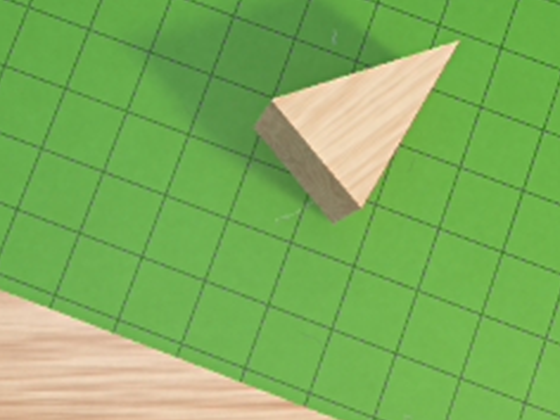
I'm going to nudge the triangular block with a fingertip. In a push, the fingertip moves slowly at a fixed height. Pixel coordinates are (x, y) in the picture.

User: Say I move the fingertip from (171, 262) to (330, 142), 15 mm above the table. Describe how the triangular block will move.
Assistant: It slides along with almost no turn.
